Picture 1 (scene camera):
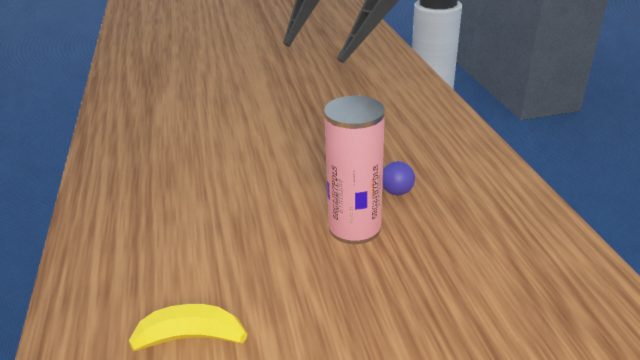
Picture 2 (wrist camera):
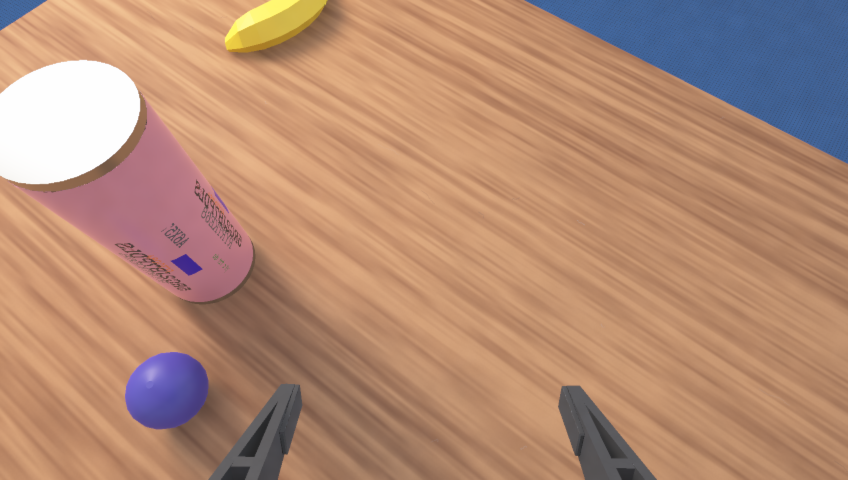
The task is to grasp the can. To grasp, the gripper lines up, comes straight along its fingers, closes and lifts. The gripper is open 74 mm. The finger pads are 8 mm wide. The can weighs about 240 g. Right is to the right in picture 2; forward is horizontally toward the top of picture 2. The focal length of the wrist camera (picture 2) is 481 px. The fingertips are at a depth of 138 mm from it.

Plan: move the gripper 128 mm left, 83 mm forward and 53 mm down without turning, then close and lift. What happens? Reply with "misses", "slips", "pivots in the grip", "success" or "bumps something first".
success
